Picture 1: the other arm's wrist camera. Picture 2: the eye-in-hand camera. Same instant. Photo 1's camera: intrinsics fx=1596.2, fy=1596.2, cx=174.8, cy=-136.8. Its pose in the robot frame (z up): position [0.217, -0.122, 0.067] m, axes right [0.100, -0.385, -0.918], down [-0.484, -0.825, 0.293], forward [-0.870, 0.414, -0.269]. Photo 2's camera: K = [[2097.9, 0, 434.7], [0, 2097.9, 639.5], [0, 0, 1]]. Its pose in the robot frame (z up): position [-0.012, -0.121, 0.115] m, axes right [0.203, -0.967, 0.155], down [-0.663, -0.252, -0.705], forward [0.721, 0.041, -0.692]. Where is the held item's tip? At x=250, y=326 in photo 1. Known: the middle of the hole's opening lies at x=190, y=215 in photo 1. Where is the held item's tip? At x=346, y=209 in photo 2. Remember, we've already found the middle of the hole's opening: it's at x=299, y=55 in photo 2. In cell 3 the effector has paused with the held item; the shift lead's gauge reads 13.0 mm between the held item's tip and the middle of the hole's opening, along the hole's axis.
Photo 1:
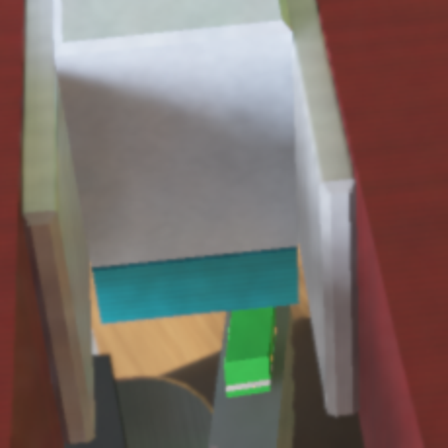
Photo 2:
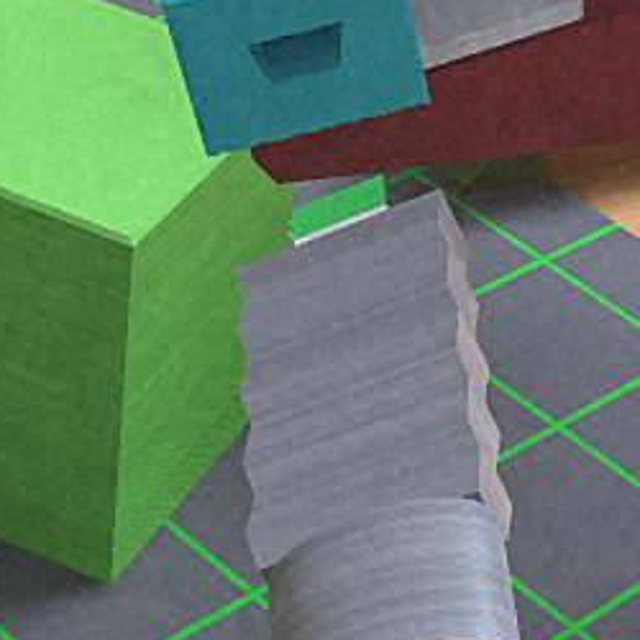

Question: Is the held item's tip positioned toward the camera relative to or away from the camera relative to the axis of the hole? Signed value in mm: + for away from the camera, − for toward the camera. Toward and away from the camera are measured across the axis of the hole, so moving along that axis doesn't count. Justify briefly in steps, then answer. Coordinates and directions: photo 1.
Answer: Photo 1: tip at x=250, y=326, hole at x=190, y=215
Photo 2: tip at x=346, y=209, hole at x=299, y=55
Let g be the gap along the axis, d the offset away from photo 1's camera, and s the offset to the right in photo 1
s ≈ 3.5 mm
In photo 1 it looks 8.2 mm out along the axis: 0.6 g - 0.8 d + 0.02 s = 8.2
In photo 2 it looks 0.6 mm across the axis (right is positive): -1.0 d + 0.04 s = 0.6
Solving: g = 12.9 mm, d = -0.5 mm
So: -0.5
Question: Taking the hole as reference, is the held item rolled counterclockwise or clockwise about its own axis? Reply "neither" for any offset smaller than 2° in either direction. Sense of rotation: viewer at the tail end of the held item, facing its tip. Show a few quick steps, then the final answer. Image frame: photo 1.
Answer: Across its tip, its midline runs from x=229, y=324 to x=271, y=328
Matched to the hole, that would run from x=229, y=328 to x=271, y=324
So it's rolled about 13° counterclockwise
So: counterclockwise
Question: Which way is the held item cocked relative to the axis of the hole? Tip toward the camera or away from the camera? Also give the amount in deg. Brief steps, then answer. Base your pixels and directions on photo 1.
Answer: Tip at x=250, y=326
10 mm back along its center line: x=253, y=390
If it were straight, that would be at x=255, y=400
The difference has a component of 9.5 px away from the camera
At about 11.93 px/mm, that's 9.5 / 11.93 = 0.8 mm
Its tail end leans asin(0.8 / 10) = 5° that way, so its tip points toward the camera
So: toward, 5°
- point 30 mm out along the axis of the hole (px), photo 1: x=213, y=444
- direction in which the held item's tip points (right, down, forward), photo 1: [-0.06, -0.70, -0.71]
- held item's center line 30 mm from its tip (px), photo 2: x=381, y=541
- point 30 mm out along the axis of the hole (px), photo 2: x=366, y=336
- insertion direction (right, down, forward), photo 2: [-0.17, -0.72, 0.67]
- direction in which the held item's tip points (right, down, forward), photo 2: [-0.09, -0.74, 0.67]
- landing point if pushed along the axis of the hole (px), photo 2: x=319, y=97
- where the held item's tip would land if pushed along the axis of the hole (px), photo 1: x=243, y=217
